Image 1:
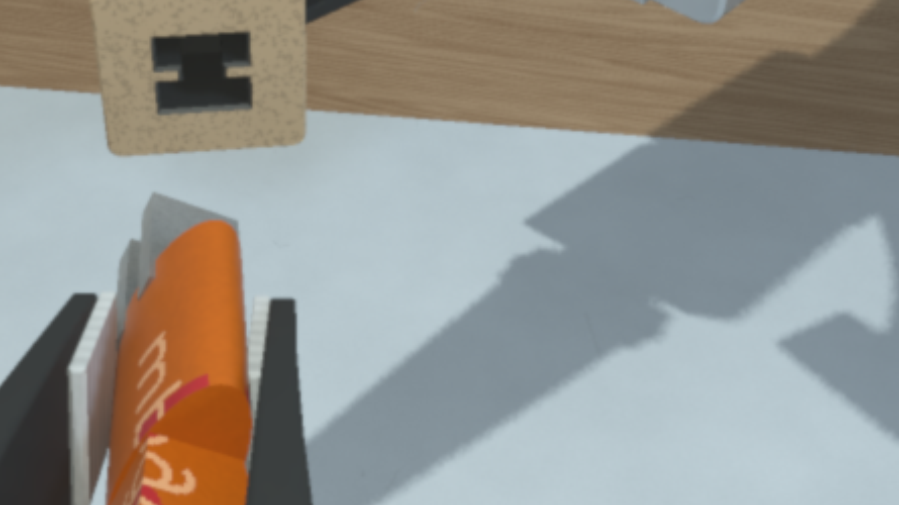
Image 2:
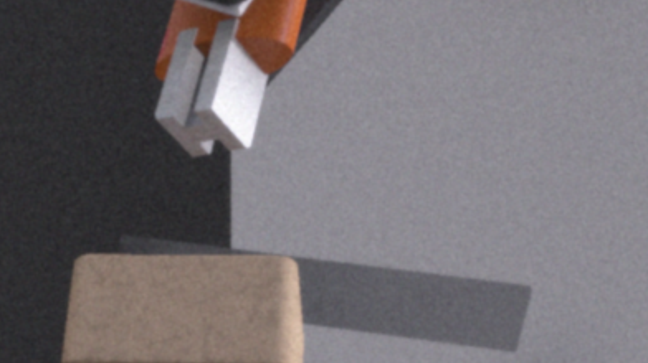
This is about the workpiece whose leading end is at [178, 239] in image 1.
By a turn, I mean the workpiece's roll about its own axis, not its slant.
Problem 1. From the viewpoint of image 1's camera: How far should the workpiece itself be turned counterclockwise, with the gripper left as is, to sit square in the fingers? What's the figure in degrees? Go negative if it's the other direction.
24

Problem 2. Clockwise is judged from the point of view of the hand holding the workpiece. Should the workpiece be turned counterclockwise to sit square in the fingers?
Yes
